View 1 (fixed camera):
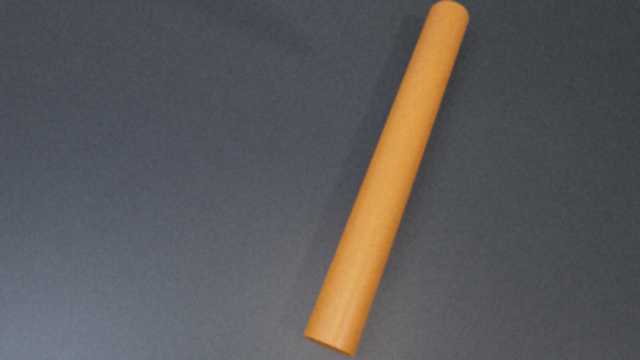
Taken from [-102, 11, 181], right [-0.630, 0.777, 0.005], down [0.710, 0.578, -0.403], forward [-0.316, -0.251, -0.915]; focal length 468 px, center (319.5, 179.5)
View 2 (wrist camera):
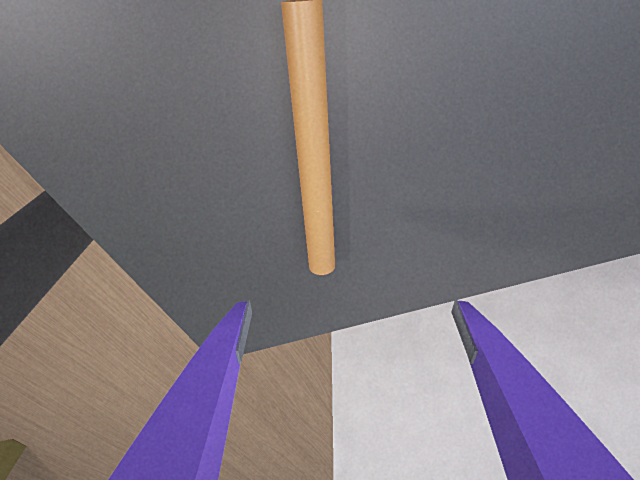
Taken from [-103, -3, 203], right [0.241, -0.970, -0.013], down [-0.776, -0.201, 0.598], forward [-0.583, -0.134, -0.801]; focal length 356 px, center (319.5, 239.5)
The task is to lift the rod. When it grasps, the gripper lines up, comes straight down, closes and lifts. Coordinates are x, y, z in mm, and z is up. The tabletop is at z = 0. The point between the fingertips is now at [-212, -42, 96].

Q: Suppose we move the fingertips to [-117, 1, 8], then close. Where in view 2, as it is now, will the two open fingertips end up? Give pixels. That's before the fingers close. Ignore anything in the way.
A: [215, 11] and [404, 7]

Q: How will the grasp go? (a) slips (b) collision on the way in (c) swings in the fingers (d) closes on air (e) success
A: e

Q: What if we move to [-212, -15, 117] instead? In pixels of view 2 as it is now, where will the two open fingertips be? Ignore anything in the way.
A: [168, 335] and [399, 334]

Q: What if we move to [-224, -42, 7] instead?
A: [271, 217] and [404, 216]

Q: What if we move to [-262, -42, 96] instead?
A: [238, 371] and [407, 371]

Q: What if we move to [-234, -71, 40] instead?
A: [307, 270] and [451, 269]
